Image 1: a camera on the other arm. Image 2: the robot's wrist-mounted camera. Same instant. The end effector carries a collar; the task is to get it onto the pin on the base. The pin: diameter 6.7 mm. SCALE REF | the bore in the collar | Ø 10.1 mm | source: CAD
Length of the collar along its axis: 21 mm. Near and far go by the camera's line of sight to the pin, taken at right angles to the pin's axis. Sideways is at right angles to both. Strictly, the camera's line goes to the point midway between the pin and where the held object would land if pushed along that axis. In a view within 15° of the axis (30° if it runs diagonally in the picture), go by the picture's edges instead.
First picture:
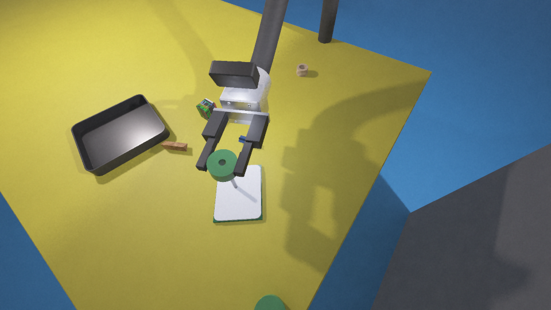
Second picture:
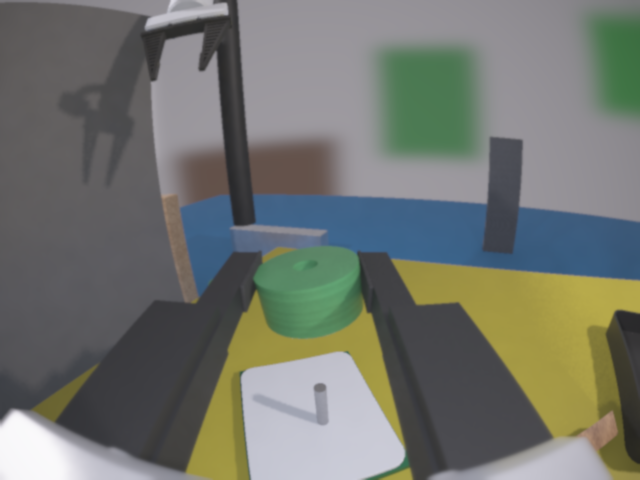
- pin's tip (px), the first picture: (232, 179)
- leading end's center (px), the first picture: (224, 168)
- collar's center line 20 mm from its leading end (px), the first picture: (222, 162)
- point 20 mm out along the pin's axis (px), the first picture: (229, 174)
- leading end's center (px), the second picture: (313, 308)
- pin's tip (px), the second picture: (319, 387)
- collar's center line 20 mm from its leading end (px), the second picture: (305, 266)
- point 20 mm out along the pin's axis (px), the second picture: (317, 359)
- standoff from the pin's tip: 47 mm
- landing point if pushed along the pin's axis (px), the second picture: (320, 383)
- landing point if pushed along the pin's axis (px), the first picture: (231, 181)
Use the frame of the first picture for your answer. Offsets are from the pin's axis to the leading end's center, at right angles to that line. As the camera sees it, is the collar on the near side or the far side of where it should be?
the near side
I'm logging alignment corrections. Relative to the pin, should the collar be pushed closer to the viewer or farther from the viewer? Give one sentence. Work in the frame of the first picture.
It should be pushed farther from the viewer.
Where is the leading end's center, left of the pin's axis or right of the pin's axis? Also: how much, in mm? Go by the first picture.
left, 2 mm
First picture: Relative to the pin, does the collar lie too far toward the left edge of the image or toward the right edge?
It lies too far toward the left edge.
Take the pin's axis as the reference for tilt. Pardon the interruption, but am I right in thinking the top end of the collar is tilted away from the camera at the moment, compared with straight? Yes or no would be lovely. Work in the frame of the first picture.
No
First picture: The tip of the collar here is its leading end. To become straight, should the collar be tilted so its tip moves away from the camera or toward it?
It should be tilted so its tip moves toward the camera.
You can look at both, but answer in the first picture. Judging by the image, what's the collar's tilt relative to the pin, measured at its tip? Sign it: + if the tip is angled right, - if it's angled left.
-4°
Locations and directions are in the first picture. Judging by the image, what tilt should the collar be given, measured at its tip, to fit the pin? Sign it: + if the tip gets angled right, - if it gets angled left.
4°
